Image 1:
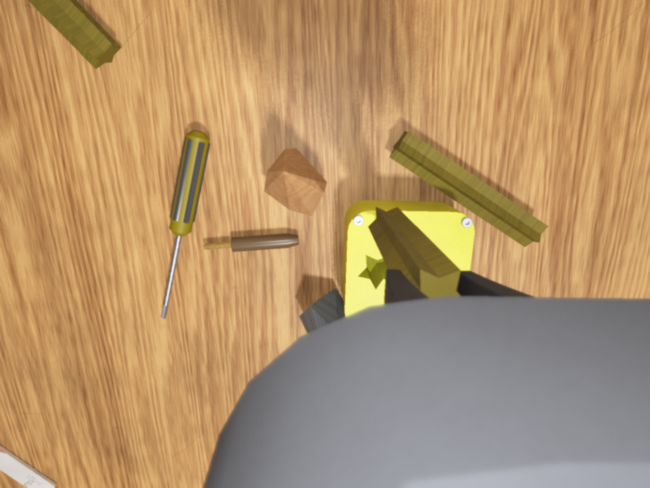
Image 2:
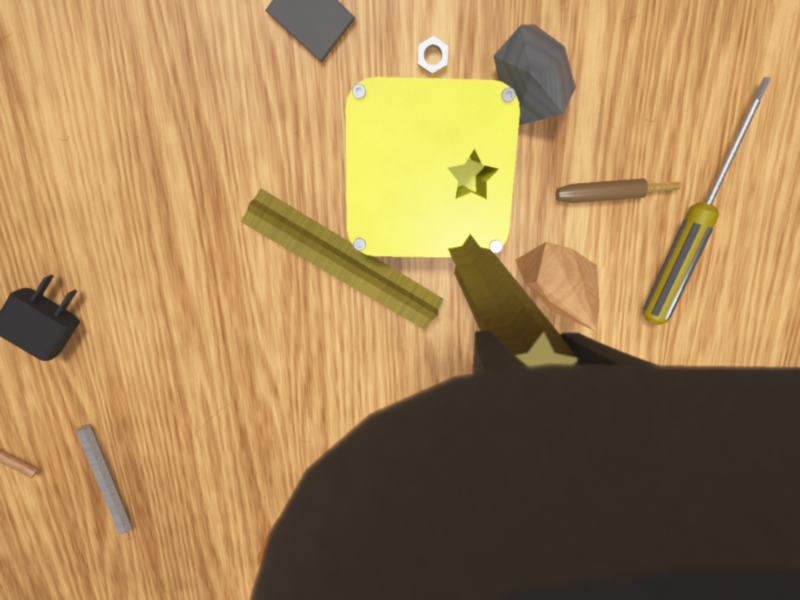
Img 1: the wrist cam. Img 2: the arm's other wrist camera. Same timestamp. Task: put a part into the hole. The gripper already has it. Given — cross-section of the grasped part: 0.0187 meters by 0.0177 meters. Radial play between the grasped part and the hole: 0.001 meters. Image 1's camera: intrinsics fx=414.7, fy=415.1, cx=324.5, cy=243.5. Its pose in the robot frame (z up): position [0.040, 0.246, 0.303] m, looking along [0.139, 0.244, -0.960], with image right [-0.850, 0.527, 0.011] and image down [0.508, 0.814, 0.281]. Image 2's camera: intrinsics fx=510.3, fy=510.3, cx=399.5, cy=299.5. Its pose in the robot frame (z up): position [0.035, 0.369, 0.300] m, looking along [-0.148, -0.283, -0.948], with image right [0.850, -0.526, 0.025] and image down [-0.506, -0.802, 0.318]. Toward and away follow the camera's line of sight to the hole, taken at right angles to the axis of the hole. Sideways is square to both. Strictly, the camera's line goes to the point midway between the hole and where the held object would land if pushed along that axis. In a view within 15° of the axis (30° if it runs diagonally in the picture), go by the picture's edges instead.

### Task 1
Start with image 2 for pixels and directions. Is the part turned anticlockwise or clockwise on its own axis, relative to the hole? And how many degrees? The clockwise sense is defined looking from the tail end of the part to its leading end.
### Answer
0 deg

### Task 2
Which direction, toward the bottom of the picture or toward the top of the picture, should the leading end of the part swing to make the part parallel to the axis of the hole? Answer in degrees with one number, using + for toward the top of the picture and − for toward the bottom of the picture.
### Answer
-1

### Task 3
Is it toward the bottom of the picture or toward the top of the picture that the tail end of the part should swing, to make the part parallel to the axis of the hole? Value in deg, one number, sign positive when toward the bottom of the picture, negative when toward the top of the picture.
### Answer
-1

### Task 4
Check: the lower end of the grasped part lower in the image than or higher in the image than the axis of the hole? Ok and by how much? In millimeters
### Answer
lower, 31.7 mm

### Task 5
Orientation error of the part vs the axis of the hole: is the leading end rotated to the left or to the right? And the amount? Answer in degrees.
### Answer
0 deg

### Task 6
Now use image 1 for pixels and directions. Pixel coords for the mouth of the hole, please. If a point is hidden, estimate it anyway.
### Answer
[377, 270]

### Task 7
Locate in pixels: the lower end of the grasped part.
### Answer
[385, 221]

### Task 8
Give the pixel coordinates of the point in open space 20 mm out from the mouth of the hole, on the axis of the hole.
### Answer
[381, 283]

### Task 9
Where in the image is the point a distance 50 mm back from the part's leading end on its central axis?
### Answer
[403, 246]

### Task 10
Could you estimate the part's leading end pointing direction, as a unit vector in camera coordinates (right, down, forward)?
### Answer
[0.00, -0.26, 0.97]

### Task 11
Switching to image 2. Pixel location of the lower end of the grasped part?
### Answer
[468, 255]

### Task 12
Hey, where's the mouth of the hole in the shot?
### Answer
[472, 177]

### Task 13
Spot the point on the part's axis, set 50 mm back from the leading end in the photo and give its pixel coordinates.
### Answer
[492, 294]

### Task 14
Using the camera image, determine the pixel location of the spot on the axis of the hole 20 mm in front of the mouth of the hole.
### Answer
[480, 181]

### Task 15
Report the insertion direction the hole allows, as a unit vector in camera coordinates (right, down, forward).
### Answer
[-0.02, -0.32, 0.95]

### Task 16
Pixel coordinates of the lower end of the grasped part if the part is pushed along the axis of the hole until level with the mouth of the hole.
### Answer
[464, 249]

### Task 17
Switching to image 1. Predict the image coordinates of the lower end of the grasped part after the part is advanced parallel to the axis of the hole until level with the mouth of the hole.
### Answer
[382, 216]

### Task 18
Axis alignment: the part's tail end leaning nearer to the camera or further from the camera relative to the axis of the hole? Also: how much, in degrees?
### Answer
nearer, 1 deg

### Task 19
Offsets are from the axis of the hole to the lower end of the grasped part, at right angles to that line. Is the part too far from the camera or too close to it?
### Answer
Too close to the camera, by 27.3 mm.
